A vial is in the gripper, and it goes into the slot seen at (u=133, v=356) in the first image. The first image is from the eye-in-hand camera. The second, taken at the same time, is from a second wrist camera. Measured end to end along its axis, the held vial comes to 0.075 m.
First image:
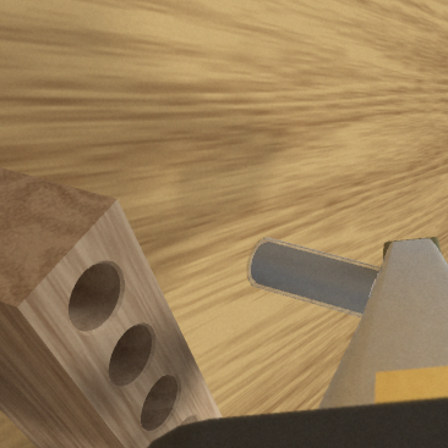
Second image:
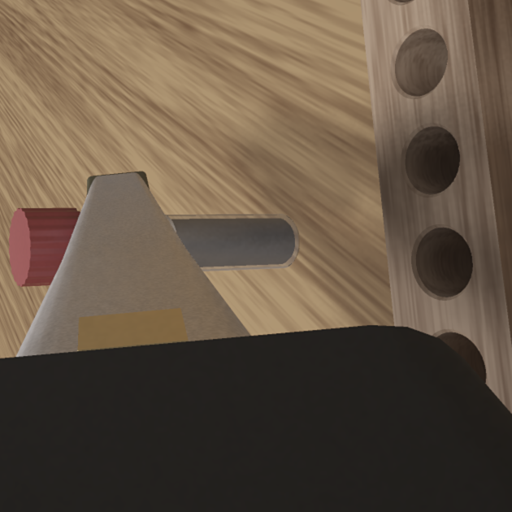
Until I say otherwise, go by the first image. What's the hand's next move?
Move the vial 33.1 mm toward the bottom of the picture and 29.7 mm to the near side. Then push it straight in.
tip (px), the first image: (258, 261)
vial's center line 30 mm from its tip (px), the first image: (354, 287)
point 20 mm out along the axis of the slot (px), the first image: (204, 380)
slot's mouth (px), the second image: (440, 262)
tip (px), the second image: (284, 240)
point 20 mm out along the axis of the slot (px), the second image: (369, 264)
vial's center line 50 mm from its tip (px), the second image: (116, 244)
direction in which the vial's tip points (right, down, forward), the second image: [0.93, 0.00, 0.37]
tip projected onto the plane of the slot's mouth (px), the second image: (310, 240)
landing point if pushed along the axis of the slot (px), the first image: (232, 254)
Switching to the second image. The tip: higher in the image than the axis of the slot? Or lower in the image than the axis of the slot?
higher
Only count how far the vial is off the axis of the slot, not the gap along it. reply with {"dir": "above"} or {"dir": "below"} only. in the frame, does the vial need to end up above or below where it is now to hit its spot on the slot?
{"dir": "below"}
